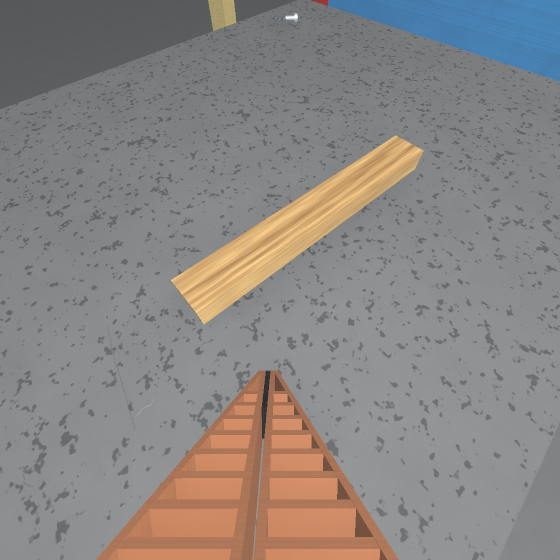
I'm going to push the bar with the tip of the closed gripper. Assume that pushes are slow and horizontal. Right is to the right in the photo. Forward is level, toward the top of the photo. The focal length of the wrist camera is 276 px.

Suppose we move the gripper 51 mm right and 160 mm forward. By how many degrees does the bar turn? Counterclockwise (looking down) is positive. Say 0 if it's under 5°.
0

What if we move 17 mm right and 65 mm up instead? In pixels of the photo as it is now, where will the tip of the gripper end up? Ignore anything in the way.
(303, 354)

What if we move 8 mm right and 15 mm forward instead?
(280, 359)
